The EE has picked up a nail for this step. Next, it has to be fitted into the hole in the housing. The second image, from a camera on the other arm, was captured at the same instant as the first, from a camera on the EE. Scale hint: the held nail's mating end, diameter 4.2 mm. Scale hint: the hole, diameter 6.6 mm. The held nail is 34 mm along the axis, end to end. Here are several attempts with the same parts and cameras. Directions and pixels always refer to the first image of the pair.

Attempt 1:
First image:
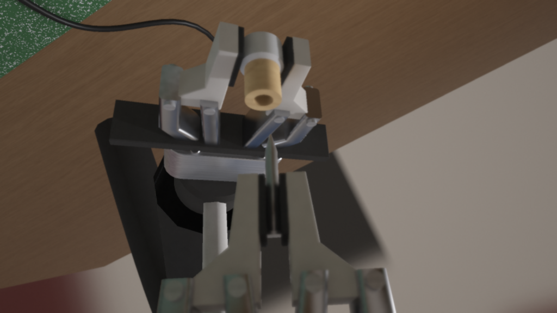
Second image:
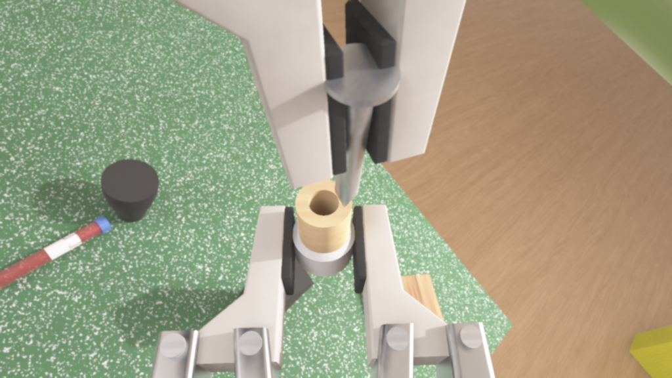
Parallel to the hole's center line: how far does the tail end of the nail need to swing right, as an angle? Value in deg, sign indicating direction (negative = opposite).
1
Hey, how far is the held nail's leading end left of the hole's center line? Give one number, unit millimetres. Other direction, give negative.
-2
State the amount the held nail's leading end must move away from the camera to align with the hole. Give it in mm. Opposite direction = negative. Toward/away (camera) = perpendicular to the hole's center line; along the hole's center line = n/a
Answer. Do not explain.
-7
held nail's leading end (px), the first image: (270, 134)
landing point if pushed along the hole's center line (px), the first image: (269, 112)

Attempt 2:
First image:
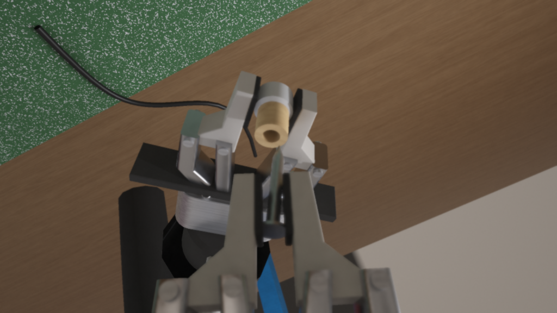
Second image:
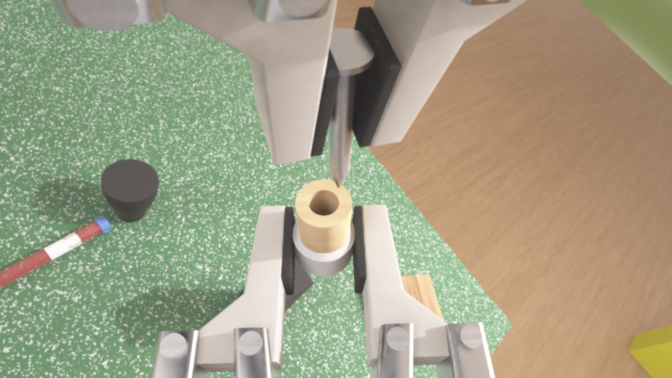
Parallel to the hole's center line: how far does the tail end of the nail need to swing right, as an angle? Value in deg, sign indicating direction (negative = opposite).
1
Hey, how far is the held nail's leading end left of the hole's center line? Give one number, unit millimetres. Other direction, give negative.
-3
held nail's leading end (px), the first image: (279, 146)
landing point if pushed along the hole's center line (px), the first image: (280, 136)

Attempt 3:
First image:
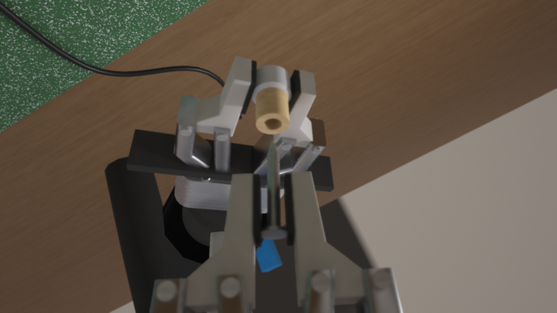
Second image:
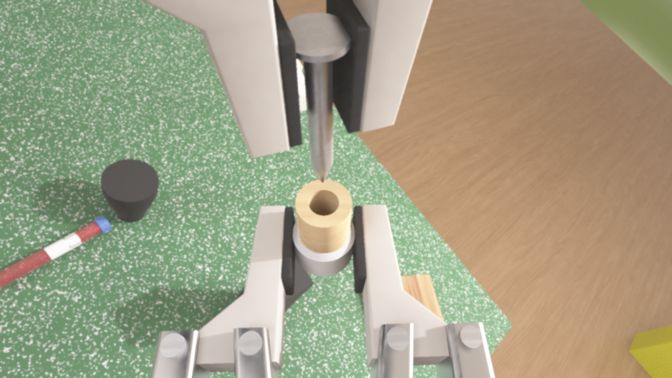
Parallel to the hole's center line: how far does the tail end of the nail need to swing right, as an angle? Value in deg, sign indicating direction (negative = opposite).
1
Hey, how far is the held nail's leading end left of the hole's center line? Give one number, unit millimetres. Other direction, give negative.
0
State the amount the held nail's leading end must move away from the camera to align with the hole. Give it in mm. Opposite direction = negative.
0
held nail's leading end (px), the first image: (272, 140)
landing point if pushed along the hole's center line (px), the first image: (272, 123)

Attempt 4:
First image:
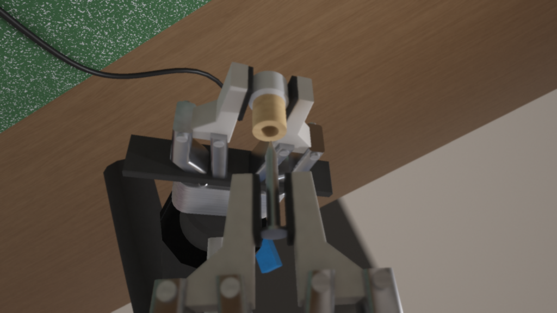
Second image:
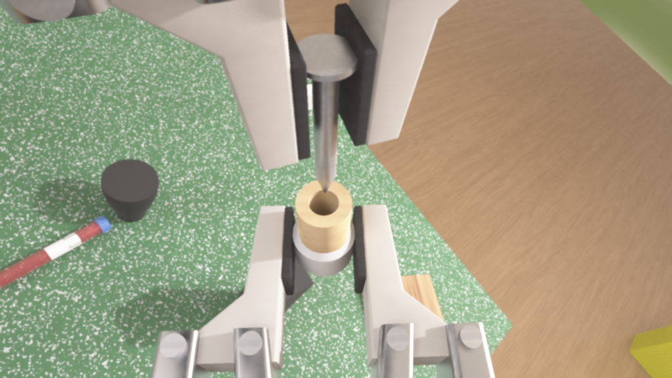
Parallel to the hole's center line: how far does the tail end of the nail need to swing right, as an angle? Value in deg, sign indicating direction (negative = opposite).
0
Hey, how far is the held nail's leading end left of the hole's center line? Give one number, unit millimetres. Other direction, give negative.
0
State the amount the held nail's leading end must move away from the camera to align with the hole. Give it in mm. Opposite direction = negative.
0
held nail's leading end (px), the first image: (270, 141)
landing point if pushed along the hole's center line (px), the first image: (270, 131)

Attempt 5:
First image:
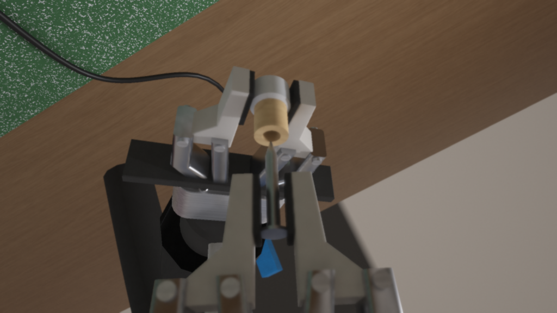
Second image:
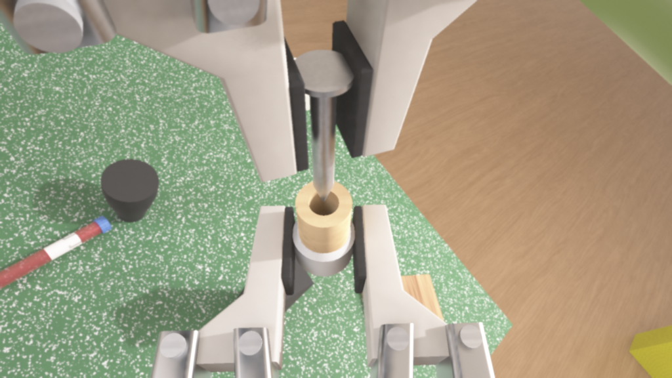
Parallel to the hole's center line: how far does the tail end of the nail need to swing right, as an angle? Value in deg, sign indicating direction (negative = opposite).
0
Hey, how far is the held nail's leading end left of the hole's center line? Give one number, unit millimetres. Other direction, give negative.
0
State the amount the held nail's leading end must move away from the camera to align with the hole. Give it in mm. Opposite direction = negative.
-1
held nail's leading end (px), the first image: (270, 141)
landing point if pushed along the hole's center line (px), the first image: (270, 137)

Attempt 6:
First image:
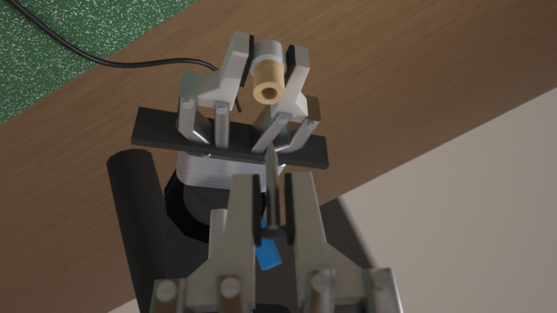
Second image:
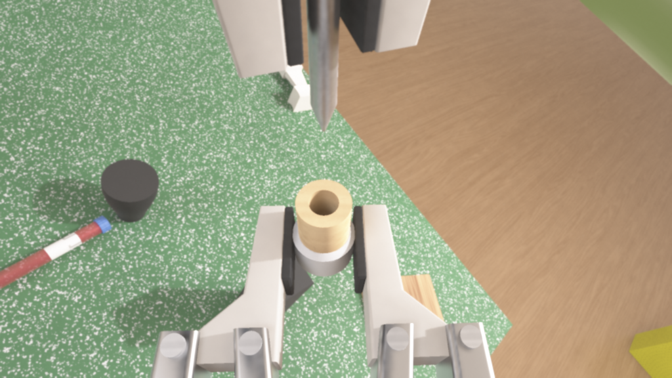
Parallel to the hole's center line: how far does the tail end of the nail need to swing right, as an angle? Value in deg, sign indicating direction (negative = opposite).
0
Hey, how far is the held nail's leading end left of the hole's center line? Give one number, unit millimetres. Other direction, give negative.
0
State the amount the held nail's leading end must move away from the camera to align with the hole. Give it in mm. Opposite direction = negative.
0
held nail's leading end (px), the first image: (270, 141)
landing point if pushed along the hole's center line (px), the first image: (269, 93)
